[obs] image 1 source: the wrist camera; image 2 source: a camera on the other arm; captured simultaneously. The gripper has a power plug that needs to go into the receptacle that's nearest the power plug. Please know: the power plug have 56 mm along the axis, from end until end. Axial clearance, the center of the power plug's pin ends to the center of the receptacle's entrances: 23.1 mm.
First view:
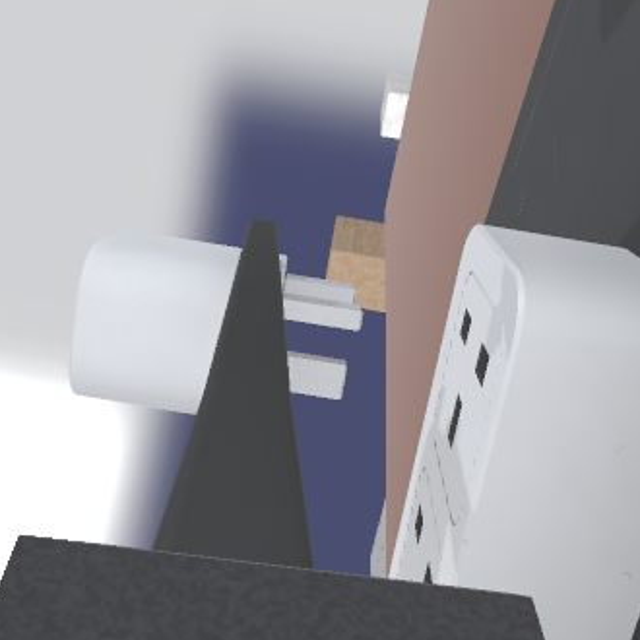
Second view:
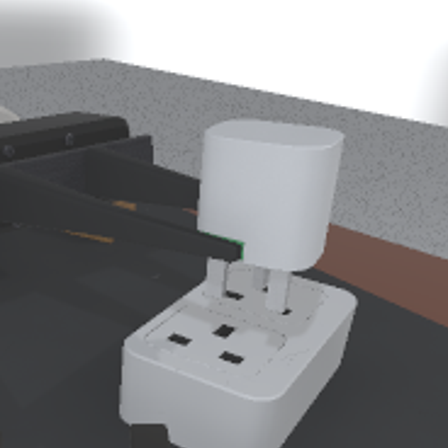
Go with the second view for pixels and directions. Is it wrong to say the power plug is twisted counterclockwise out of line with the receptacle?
No
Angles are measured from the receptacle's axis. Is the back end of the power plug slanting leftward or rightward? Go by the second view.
It slants leftward.
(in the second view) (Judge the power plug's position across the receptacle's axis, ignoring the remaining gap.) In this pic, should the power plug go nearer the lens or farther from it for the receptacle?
Farther
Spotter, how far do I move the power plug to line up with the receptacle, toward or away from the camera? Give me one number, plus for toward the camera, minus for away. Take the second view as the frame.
-4 mm
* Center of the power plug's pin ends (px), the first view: (350,347)
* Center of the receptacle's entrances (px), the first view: (462,387)
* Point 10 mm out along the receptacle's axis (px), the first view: (413,378)
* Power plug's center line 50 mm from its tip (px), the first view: (125,311)
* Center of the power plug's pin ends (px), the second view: (253,293)
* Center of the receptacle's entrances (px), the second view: (216,338)
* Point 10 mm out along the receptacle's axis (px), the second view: (219,315)
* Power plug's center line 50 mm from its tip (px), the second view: (271,150)
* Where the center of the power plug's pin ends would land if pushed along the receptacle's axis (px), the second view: (243,348)
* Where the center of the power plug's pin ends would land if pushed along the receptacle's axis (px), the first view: (455,366)
